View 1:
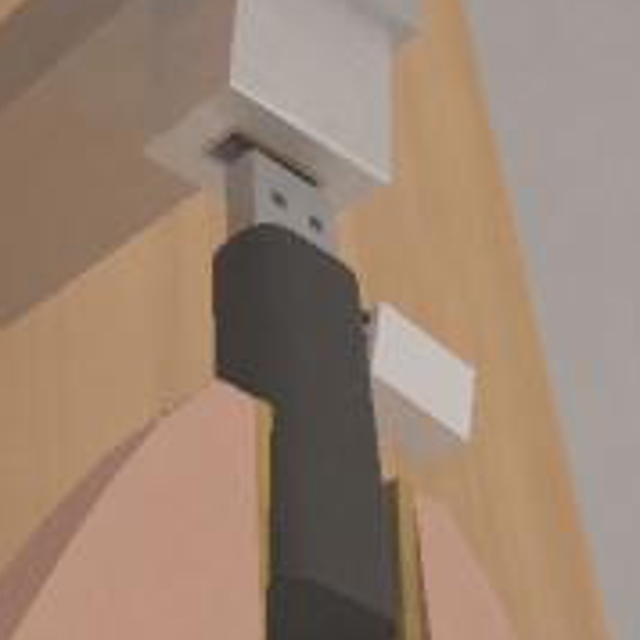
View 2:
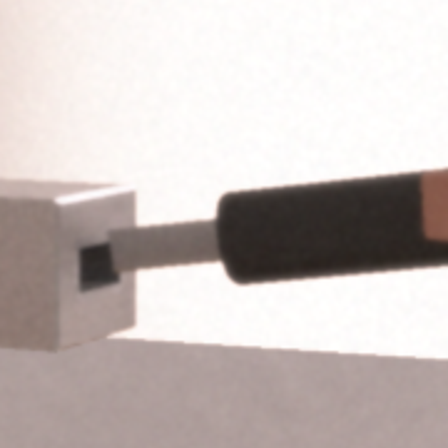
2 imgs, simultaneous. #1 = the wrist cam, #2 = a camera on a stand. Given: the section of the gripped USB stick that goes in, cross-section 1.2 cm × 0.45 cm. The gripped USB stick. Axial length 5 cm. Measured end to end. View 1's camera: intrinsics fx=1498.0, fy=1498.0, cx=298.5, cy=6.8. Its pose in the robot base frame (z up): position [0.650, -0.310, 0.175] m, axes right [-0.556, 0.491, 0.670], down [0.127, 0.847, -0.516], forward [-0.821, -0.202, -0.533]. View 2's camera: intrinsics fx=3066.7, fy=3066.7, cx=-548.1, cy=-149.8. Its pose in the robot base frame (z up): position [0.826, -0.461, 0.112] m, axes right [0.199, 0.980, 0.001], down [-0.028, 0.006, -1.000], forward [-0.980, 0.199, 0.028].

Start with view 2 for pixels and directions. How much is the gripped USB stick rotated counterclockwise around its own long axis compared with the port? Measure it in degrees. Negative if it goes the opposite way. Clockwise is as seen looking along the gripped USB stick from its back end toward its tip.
-2.1

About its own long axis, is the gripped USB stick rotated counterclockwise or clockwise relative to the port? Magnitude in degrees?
2.1 degrees clockwise

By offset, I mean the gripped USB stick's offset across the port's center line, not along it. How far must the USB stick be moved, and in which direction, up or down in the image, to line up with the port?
2.0 mm down

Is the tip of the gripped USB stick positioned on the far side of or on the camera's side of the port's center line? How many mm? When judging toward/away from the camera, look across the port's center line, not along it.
0.5 mm to the far side
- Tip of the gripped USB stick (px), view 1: [279, 185]
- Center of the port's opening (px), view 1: [264, 167]
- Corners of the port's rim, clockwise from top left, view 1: [206, 151], [235, 131], [320, 183], [291, 202]
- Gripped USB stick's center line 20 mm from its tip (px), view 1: [290, 332]
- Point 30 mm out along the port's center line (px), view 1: [247, 415]
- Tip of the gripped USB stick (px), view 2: [130, 248]
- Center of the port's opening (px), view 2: [99, 265]
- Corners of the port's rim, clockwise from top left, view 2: [77, 248], [120, 238], [120, 283], [78, 294]
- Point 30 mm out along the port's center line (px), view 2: [386, 283]
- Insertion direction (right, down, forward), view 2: [-0.84, 0.01, 0.54]
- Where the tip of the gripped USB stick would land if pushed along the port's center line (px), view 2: [101, 246]
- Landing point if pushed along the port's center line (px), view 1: [280, 162]
